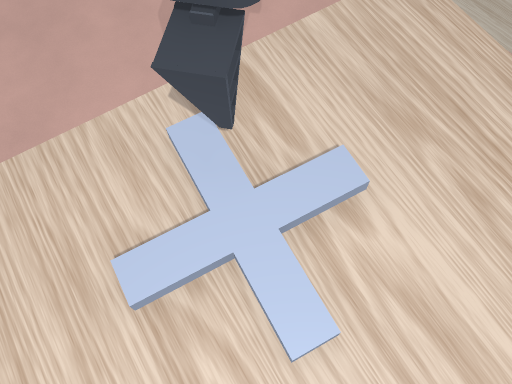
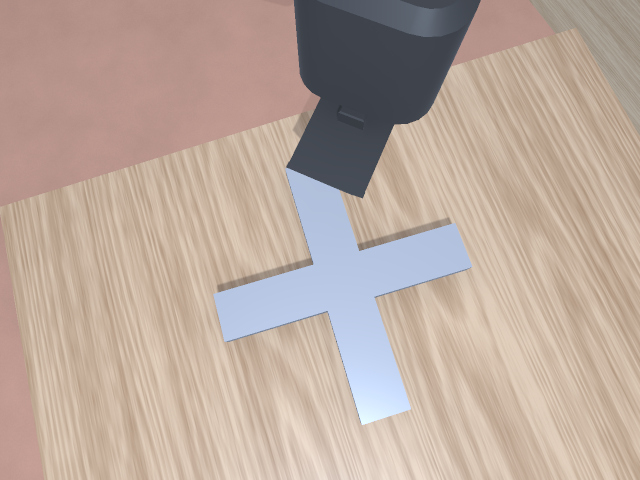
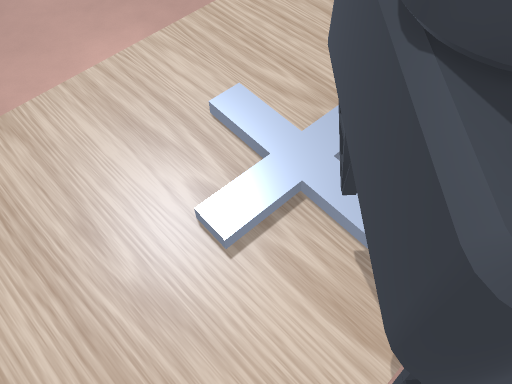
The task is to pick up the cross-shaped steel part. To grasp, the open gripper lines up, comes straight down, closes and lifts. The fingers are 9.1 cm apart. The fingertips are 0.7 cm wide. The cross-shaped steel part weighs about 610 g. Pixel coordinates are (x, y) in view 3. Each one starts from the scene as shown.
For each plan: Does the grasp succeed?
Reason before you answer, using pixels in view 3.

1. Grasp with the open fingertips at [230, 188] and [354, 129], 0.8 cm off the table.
Way in: a finger hits the cross-shaped steel part at [229, 191].
Answer: No

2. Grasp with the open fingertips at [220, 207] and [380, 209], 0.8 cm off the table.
Way in: a finger hits the cross-shaped steel part at [216, 209].
Answer: No
